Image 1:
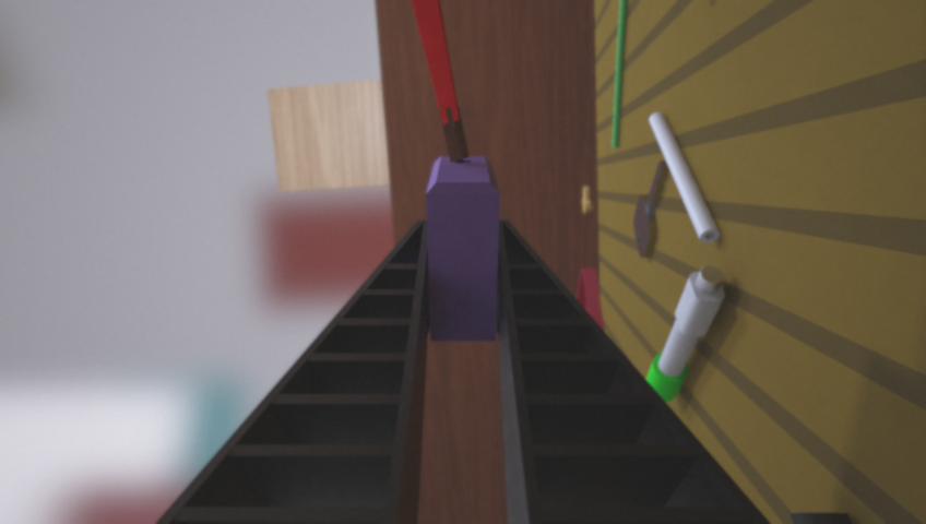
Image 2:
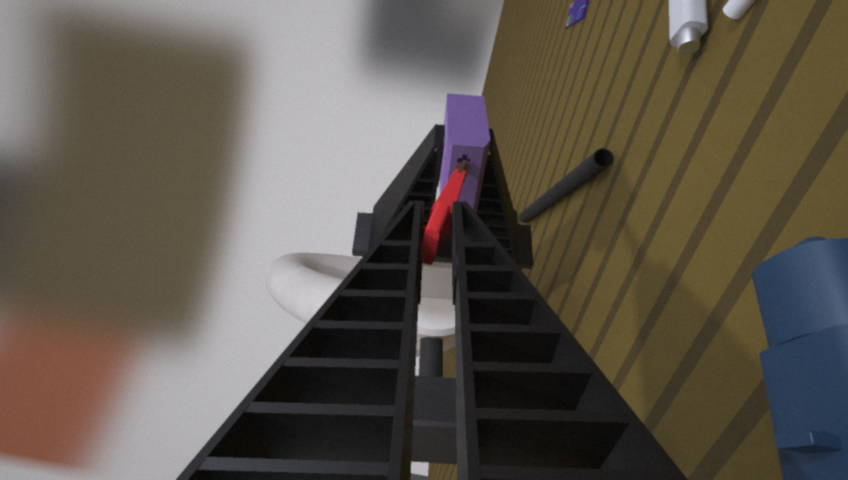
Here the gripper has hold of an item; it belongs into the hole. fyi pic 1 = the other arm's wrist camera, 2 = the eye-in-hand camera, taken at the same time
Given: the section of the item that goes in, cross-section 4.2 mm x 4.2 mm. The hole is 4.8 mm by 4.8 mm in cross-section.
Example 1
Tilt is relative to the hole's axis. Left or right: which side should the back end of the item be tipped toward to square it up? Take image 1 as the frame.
Right
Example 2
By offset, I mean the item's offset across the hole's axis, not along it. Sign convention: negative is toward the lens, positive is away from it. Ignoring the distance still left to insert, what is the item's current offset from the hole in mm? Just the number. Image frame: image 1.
-1.4
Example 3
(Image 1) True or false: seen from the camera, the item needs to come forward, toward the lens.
False
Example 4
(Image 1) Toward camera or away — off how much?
1.4 mm toward the camera.
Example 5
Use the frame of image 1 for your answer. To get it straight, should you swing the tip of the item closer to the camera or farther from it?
farther
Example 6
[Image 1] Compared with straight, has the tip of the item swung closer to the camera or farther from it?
closer
